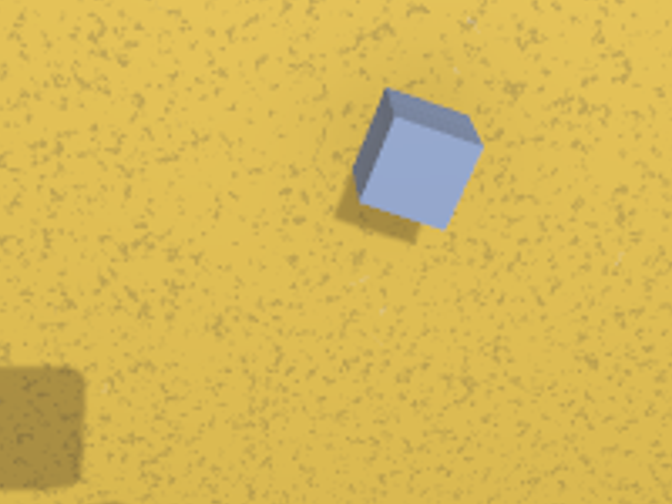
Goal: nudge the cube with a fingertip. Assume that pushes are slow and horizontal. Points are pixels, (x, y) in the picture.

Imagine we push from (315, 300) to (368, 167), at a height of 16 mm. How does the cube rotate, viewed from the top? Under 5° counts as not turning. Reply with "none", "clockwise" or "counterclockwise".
clockwise

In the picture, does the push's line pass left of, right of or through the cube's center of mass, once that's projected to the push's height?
Left of it

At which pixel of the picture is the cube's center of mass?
(415, 158)

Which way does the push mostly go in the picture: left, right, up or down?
up
